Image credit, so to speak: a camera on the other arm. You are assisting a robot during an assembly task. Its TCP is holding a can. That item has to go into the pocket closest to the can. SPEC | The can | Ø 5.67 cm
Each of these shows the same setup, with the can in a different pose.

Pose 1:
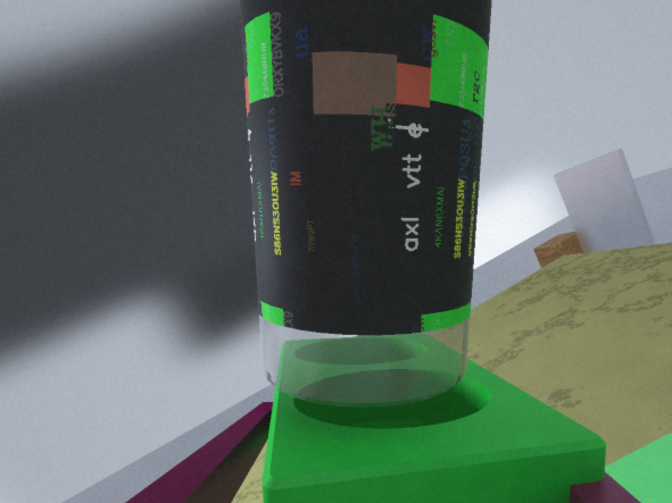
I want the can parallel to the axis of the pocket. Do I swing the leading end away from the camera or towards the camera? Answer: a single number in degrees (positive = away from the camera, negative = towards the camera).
-6

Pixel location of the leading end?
(366, 369)

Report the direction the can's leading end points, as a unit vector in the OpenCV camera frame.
[-0.03, 0.96, 0.28]

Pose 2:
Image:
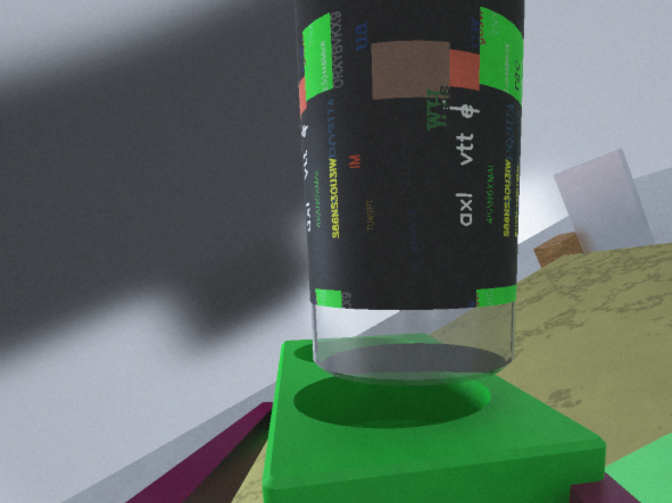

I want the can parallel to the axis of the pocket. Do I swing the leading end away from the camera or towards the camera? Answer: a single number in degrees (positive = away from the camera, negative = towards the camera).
0

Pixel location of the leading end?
(413, 360)

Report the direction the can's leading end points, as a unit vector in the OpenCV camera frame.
[0.01, 0.98, 0.18]
